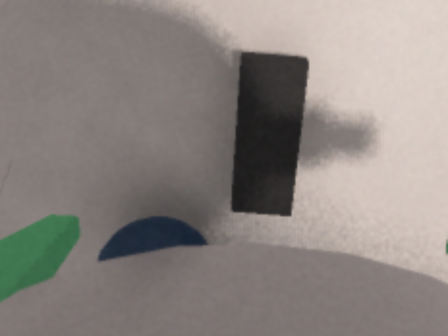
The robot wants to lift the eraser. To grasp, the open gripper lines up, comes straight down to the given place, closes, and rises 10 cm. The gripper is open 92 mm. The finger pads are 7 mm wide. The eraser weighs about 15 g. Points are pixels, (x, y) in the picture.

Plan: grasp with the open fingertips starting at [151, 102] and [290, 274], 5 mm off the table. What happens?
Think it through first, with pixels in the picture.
Way in: clear.
The fingers overlap it by 8 mm from their tips.
They meet a corner or a slope.
That's too steep for friction to hold.
Answer: It slips out as the fingers close.
